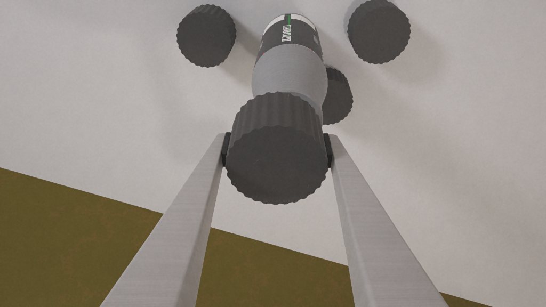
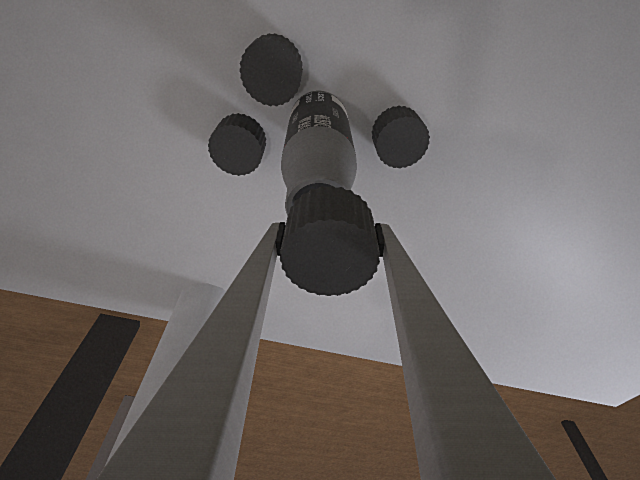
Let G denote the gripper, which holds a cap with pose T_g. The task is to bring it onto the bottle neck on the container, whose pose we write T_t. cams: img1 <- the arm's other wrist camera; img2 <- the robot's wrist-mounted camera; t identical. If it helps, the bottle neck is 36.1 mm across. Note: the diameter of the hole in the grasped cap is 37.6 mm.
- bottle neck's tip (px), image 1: [288, 122]
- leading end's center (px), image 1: [277, 131]
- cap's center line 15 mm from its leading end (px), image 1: [276, 150]
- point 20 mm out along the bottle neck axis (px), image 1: [287, 143]
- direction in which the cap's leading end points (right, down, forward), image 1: [0.02, -0.60, 0.80]
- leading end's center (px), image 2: [330, 224]
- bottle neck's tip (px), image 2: [319, 207]
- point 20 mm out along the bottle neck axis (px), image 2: [319, 230]
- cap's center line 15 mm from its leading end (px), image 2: [329, 242]
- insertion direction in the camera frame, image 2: [-0.02, -0.63, 0.78]
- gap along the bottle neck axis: 12.8 mm
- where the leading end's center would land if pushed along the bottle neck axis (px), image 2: [329, 210]
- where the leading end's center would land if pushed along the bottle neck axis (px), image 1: [278, 118]
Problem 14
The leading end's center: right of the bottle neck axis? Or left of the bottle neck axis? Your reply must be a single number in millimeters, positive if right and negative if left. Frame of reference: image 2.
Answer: +5.4
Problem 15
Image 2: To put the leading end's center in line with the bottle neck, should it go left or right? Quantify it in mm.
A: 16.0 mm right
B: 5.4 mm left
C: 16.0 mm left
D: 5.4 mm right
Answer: B
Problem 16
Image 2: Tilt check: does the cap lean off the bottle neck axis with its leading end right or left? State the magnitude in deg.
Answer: 2 deg right
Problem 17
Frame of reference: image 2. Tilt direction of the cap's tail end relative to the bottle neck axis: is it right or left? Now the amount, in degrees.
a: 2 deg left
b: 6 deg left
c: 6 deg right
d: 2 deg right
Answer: a
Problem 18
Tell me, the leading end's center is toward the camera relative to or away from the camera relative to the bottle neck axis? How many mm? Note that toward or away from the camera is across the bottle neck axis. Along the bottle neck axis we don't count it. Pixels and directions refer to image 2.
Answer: 1.9 mm away
